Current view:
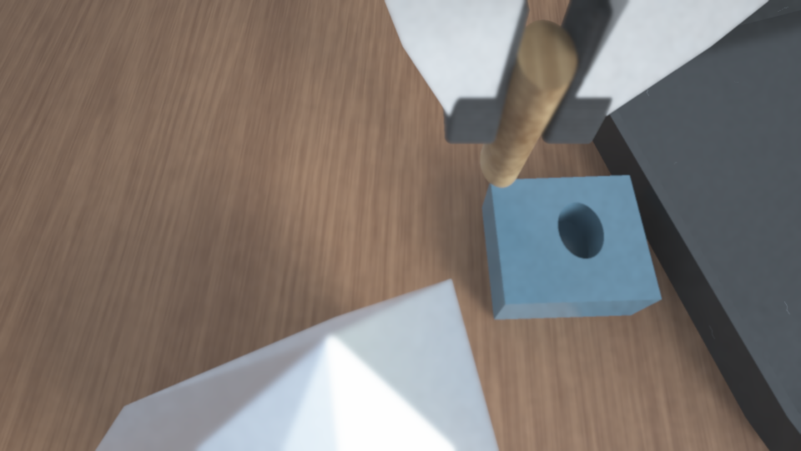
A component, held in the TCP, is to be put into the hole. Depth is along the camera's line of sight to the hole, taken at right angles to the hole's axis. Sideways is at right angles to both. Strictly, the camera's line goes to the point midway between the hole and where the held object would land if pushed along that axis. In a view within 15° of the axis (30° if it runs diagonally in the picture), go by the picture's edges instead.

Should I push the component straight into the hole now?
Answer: Not yet. Swing the component's upper end 4 degrees left and 4 degrees to the far side, pivoting on its bottom. Move the component 23 mm right. Then guide it straight in.
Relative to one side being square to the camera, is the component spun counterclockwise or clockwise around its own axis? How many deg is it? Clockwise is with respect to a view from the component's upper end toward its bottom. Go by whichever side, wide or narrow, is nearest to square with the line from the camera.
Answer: Counterclockwise, 25 degrees
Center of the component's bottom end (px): (499, 161)
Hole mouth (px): (580, 229)
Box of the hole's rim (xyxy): [557, 202, 604, 258]
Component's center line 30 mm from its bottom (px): (538, 72)
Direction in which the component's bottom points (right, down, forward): [0.00, 0.31, 0.95]
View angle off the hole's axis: 30 degrees
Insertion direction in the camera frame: [0.02, 0.40, 0.92]
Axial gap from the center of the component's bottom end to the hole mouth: 11 mm
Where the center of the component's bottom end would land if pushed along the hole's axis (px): (491, 185)
